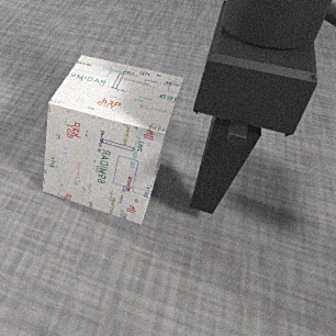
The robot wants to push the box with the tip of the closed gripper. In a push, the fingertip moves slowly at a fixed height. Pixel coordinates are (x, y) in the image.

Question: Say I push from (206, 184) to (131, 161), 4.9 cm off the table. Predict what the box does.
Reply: It slides, and turns clockwise by about 10° (seen from above).

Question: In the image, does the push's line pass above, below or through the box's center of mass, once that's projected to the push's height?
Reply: Below it

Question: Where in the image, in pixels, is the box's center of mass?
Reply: (110, 136)
